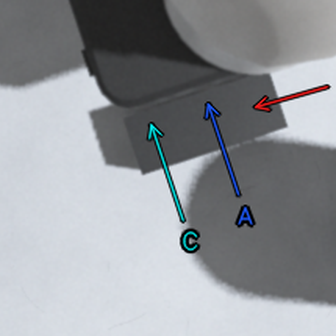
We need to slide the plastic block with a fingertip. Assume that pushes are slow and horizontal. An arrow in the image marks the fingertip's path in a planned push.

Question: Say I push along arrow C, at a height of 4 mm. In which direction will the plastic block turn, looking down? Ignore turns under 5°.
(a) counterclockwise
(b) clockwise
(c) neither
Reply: b
